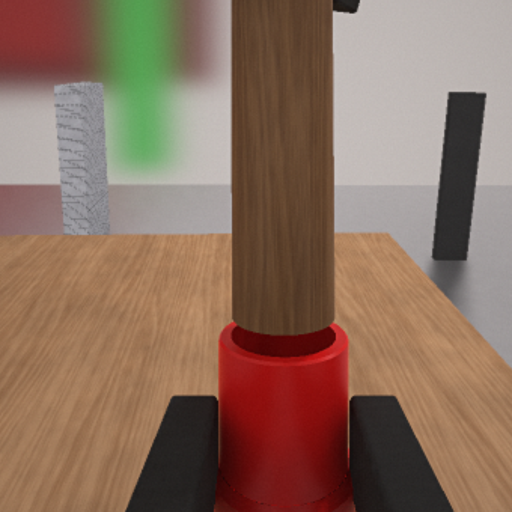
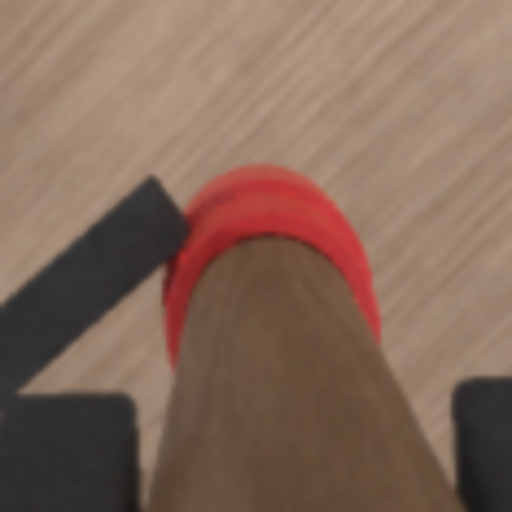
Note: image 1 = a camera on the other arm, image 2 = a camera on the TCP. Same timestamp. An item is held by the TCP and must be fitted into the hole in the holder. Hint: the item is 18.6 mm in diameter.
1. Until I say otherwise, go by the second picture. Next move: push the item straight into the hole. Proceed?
Yes. It's lined up and straight, so slide it straight in.
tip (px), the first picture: (283, 314)
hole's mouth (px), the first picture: (283, 333)
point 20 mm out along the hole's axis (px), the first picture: (283, 222)
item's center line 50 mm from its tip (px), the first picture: (281, 39)
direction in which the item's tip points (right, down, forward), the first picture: [0.00, 1.00, -0.02]
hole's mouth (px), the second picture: (272, 328)
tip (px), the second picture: (273, 334)
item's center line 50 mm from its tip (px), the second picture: (293, 482)
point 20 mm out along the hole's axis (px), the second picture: (278, 371)
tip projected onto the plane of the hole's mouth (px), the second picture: (272, 328)
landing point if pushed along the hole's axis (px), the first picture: (283, 333)
